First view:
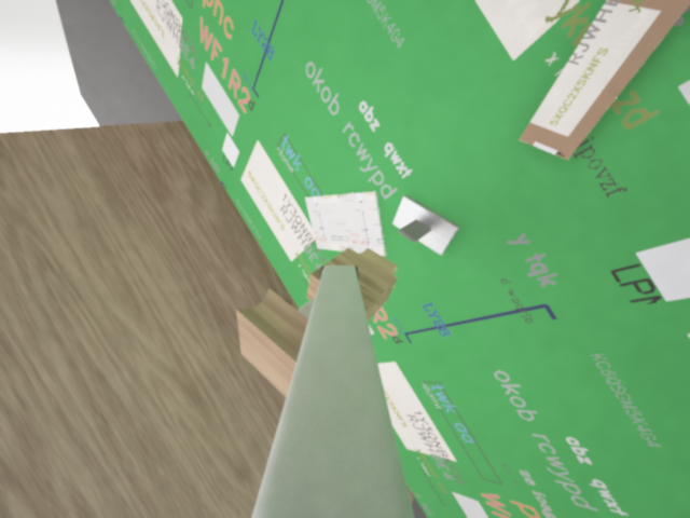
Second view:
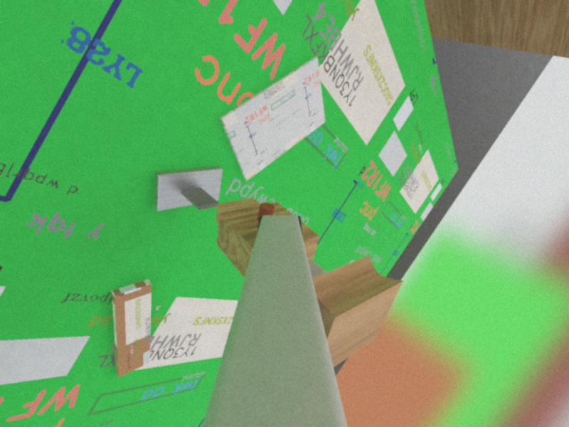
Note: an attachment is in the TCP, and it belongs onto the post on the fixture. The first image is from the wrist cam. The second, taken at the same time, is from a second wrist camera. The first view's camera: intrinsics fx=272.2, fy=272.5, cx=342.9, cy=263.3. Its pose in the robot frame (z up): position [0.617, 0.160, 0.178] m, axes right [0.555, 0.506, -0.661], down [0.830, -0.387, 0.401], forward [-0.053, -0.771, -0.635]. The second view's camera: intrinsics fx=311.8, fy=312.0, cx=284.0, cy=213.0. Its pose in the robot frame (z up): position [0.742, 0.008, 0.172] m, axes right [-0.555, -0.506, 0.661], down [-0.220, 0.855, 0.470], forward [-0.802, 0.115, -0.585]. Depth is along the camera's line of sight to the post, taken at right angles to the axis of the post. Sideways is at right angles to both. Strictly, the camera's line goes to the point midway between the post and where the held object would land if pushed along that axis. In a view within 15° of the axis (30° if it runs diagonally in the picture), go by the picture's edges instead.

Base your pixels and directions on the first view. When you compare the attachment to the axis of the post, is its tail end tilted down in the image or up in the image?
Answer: Down

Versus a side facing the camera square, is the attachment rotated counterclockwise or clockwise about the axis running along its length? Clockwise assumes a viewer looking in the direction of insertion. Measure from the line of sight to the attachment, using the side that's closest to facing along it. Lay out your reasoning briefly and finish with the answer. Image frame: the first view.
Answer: Across its leading end, its midline runs from [365, 254] to [395, 272]
Square to the camera, that would run from [368, 249] to [392, 276]
So it's rolled about 22° counterclockwise
Answer: Counterclockwise

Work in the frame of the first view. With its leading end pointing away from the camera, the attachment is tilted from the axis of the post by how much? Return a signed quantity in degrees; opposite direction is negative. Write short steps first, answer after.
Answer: Leading end at [380, 263]
50 mm back along its center line: [330, 306]
If it were straight, that would be at [324, 301]
The difference has a component of 2.4 px closer to the camera
At about 1.05 px/mm, that's 2.4 / 1.05 = 2.3 mm
Its tail end leans asin(2.3 / 50) = 3° that way, so its leading end points farther from the camera
Answer: +3

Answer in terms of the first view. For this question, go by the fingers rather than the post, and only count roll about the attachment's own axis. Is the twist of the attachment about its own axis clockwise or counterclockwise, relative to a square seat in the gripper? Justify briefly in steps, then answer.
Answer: Across its leading end, its midline runs from [365, 254] to [395, 272]
Square in the fingers, that would run from [365, 257] to [396, 269]
So it's rolled about 12° clockwise
Answer: Clockwise

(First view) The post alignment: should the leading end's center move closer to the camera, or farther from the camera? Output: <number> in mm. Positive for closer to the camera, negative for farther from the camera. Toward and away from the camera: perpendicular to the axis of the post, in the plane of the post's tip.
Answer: +10.0

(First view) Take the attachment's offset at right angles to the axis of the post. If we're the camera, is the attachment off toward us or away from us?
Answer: away from us
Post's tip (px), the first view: [406, 236]
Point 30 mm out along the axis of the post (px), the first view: [380, 253]
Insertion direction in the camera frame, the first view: [0.66, -0.40, 0.63]
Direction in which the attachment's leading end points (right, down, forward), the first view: [0.59, -0.44, 0.67]
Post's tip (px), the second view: [209, 206]
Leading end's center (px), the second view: [234, 209]
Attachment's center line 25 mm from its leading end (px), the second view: [259, 233]
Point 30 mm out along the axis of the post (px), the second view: [237, 231]
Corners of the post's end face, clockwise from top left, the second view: [199, 206], [219, 202], [218, 206], [198, 210]
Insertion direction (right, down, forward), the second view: [-0.66, -0.47, 0.59]
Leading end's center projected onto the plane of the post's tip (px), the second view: [211, 189]
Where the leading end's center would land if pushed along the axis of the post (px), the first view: [401, 248]

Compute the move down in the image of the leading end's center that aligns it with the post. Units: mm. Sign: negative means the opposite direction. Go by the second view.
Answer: +8.2
